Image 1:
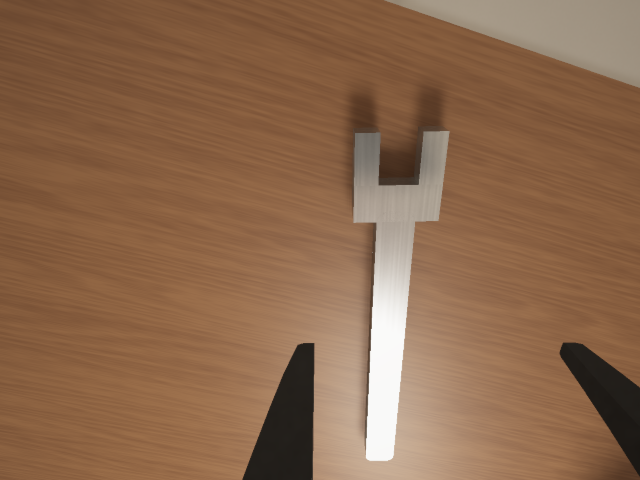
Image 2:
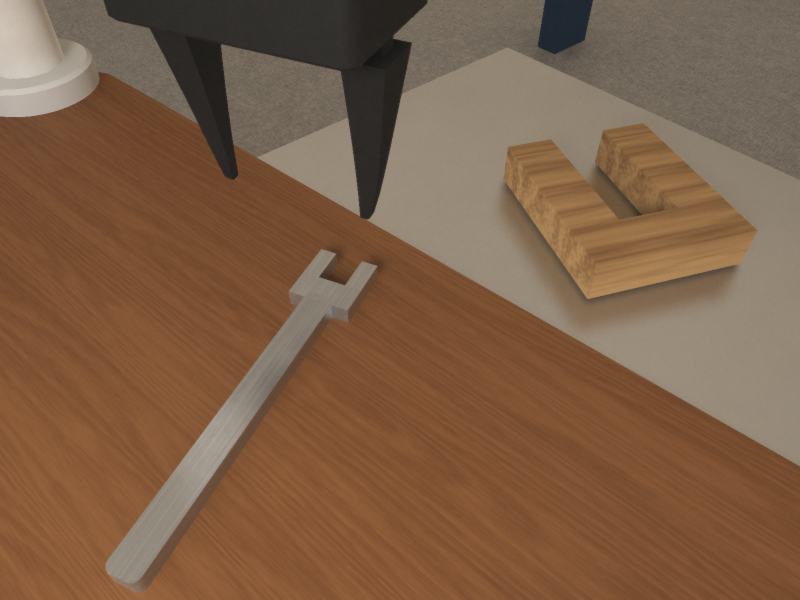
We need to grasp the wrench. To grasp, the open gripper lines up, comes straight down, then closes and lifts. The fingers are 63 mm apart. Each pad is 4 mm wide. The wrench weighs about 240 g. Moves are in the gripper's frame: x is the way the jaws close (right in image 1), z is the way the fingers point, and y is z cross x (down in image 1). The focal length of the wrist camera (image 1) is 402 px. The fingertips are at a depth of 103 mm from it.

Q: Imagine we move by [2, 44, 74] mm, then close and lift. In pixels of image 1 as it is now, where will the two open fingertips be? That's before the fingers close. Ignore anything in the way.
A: [320, 310] and [455, 309]

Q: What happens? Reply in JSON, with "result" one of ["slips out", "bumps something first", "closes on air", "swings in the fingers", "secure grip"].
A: {"result": "secure grip"}

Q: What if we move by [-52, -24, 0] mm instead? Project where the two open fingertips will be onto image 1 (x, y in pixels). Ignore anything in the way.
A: [87, 269] and [363, 268]

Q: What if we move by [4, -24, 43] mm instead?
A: [327, 197] and [521, 196]
